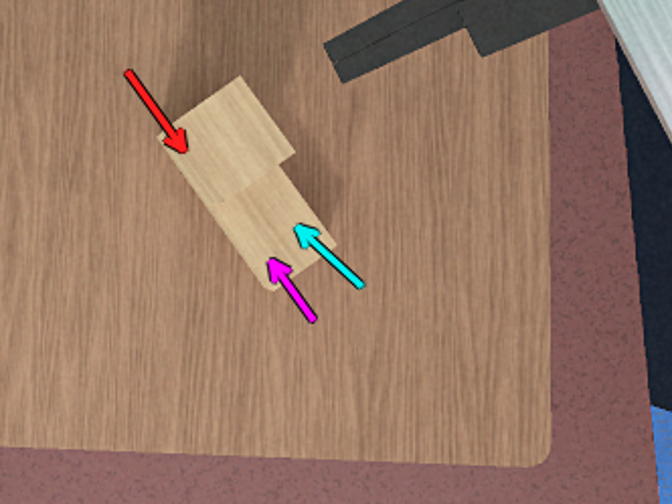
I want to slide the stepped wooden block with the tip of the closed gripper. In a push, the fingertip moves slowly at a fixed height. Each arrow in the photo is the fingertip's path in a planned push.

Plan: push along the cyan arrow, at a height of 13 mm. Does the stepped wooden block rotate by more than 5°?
No.
